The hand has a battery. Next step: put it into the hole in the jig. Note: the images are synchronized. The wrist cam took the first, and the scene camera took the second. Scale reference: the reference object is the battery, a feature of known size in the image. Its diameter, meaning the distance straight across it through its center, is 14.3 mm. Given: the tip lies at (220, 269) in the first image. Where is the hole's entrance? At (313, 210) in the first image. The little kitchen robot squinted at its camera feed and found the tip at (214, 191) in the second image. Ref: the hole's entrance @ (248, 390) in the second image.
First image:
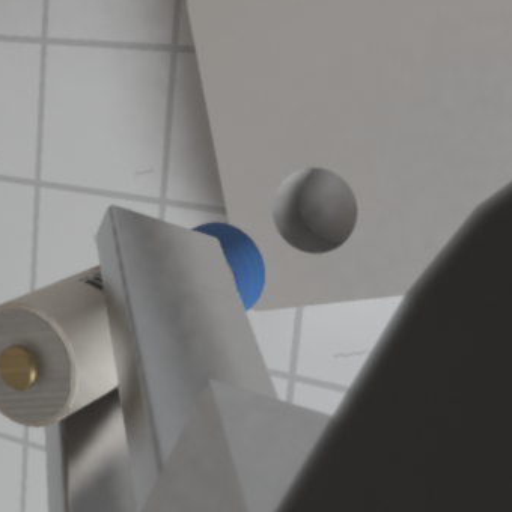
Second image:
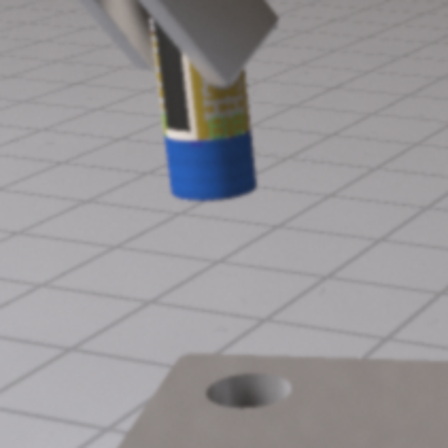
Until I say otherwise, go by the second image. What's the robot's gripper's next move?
Tilt the battery's tail end 2° towards the camera, pivoting on its tip. Shift the battery 3.0 mm right and 3.1 mm towards the camera. Then slide it straight in.
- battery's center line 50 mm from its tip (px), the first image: (21, 366)
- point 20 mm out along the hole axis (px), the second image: (240, 284)
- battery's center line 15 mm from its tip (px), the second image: (204, 102)
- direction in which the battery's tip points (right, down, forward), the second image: [0.02, 0.92, 0.40]
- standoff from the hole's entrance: 35.8 mm
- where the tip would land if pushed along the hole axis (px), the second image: (230, 384)
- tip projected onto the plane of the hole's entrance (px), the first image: (305, 234)
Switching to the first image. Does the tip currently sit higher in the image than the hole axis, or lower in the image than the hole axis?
lower
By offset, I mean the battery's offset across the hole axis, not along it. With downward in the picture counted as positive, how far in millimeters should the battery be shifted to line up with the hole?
-3.2 mm
